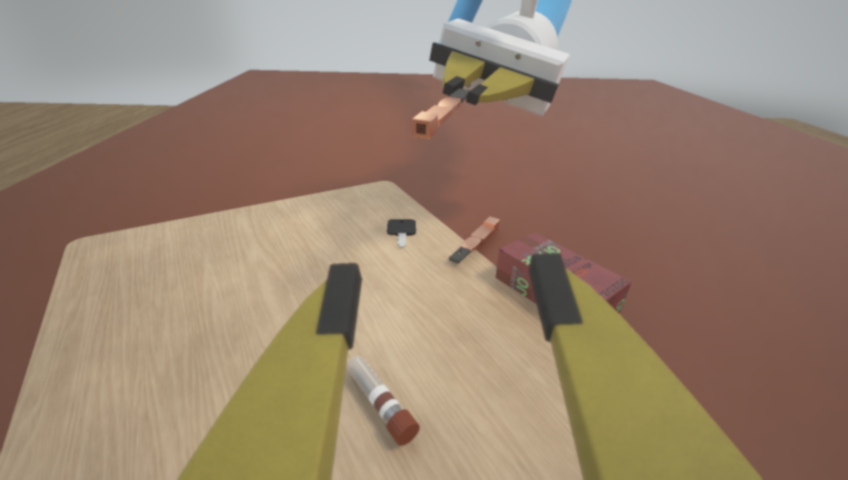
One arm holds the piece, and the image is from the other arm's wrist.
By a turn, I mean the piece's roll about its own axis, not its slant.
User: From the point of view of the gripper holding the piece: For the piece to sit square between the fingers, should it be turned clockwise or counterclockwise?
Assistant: Counterclockwise

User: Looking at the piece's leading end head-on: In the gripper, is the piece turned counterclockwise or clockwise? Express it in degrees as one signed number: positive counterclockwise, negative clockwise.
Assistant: 11.9

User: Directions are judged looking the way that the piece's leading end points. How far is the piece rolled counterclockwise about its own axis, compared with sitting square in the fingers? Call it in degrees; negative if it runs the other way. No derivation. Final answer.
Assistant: -11.9

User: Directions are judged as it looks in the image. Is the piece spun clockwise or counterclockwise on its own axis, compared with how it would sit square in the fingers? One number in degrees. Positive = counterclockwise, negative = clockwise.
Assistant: 11.9
